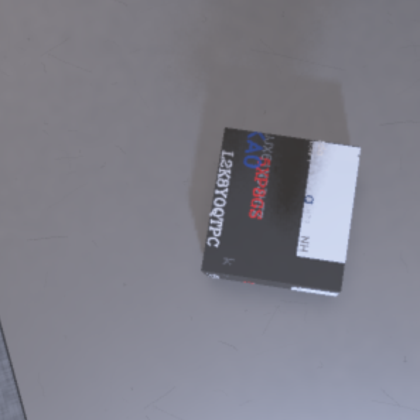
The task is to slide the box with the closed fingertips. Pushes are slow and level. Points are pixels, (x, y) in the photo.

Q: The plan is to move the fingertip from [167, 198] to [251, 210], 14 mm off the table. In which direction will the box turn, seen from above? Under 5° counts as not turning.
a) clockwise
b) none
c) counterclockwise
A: b
